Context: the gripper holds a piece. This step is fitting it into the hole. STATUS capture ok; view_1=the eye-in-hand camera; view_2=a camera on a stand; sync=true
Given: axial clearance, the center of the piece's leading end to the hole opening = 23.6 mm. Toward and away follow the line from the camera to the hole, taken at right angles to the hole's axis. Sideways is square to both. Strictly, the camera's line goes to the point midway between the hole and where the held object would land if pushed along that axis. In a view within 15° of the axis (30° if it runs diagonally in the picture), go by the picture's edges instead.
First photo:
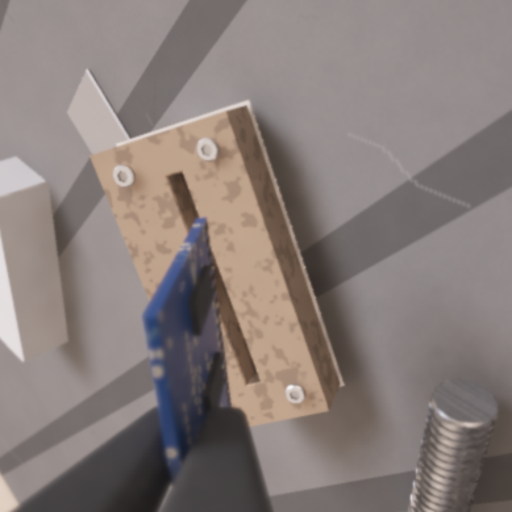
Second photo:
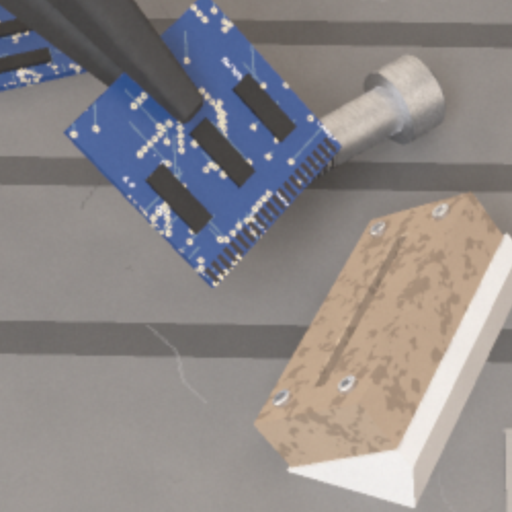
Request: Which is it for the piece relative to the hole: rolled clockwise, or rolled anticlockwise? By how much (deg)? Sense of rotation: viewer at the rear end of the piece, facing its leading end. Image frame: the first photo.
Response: clockwise, 14 degrees
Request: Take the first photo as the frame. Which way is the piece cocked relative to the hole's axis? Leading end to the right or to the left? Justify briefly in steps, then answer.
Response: Leading end at [218, 342]
30 mm back along its center line: [193, 436]
If it were straight, that would be at [144, 429]
The difference has a component of 46.7 px to the right
At about 7.28 px/mm, that's 46.7 / 7.28 = 6.4 mm
Its rear end leans asin(6.4 / 30) = 12° that way, so its leading end points to the left
So: left
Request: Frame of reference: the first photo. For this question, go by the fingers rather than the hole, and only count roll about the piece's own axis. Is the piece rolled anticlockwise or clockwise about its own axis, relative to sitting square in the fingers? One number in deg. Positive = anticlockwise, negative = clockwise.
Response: 3
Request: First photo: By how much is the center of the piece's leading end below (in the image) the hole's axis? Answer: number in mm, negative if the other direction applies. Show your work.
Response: Leading end at [218, 342], hole at [215, 284]
Gap along the axis ≈ 23.6 mm
Pushed straight in, it lands at [257, 297]
Its miss has a component of 11.4 px toward the bottom of the picture
Scale that way ≈ 4.79 px/mm
Offset = 11.4 / 4.79 = 2.4 mm
So: 2.4
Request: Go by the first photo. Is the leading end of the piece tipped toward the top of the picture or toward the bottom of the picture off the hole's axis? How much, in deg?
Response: up, 1 degree
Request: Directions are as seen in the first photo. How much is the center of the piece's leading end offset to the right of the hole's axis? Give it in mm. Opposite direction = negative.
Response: 8.5
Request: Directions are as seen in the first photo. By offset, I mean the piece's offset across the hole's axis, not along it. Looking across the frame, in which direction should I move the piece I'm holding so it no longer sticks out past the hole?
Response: To the left.
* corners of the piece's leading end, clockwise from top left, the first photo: [197, 219], [207, 218], [237, 450], [228, 451]
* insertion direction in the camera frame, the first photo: [0.17, -0.37, 0.91]
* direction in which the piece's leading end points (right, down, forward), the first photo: [-0.04, -0.39, 0.92]
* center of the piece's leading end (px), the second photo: [279, 216]
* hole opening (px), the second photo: [361, 307]
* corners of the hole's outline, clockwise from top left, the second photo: [396, 237], [407, 234], [324, 384], [312, 386]
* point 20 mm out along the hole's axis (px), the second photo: [305, 237]
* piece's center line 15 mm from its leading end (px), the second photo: [228, 161]
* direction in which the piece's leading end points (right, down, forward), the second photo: [0.64, 0.70, 0.33]
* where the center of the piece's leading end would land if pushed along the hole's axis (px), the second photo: [344, 298]
